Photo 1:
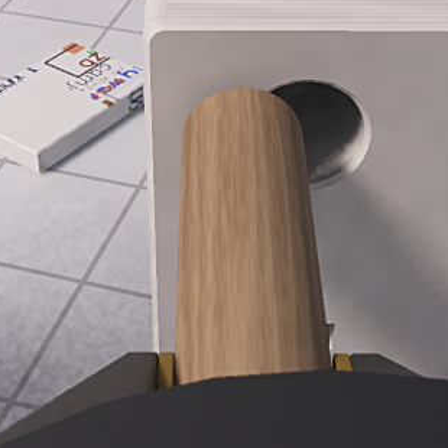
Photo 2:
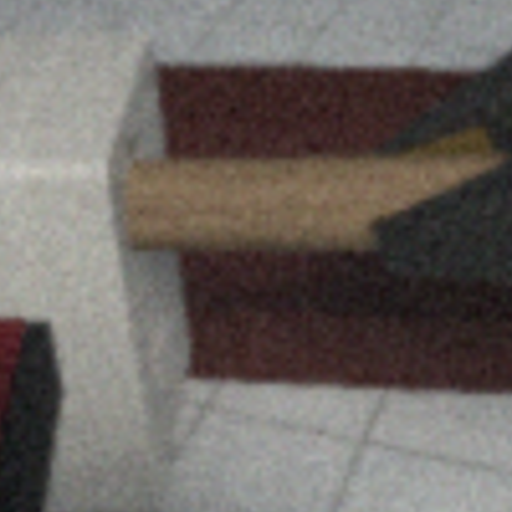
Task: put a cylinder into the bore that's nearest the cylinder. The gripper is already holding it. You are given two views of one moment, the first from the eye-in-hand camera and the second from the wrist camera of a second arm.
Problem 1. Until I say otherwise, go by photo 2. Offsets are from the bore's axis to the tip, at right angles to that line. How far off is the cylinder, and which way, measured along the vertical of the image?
5.6 mm toward the bottom
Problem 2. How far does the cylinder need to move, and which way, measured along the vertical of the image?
5.6 mm toward the top
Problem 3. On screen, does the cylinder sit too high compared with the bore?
No
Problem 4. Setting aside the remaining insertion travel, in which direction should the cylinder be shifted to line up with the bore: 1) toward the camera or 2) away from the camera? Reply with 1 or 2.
2
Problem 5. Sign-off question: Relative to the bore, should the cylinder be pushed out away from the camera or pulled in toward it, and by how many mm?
Out away from the camera, 9.0 mm
